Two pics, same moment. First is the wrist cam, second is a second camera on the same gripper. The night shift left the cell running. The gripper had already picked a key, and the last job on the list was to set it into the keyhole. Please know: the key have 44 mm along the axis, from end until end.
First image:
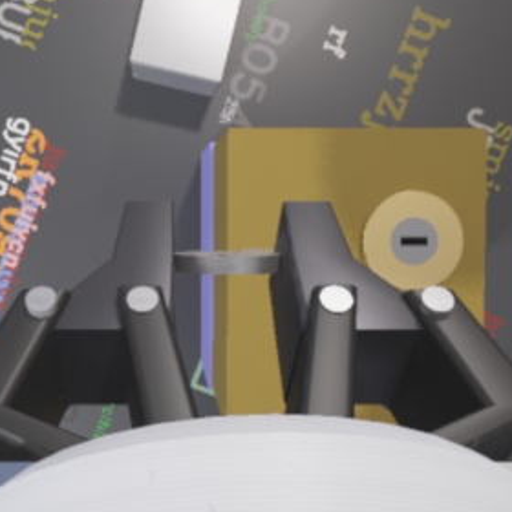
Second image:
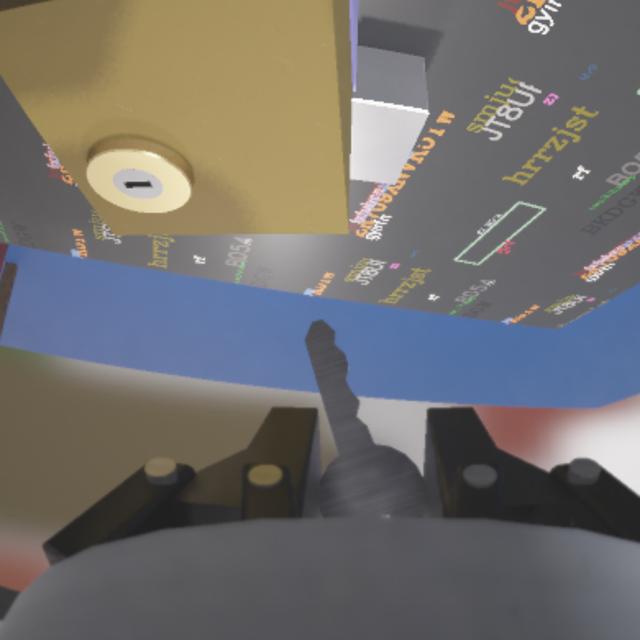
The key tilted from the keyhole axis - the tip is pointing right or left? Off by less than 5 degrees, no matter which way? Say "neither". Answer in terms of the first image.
right
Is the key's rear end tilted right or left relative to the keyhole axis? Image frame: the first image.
left
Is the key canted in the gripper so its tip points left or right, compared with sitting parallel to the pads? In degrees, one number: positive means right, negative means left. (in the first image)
18
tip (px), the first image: [261, 253]
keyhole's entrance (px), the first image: [414, 241]
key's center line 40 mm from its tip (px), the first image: [219, 263]
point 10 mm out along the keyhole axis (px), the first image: [427, 242]
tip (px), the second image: [317, 322]
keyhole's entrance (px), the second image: [137, 184]
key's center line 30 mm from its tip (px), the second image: [365, 473]
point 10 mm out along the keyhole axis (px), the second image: [128, 220]
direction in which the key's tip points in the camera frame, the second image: [-0.31, -0.85, 0.43]
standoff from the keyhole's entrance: 33.8 mm
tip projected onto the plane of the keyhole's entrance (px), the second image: [324, 176]
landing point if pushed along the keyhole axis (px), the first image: [244, 246]
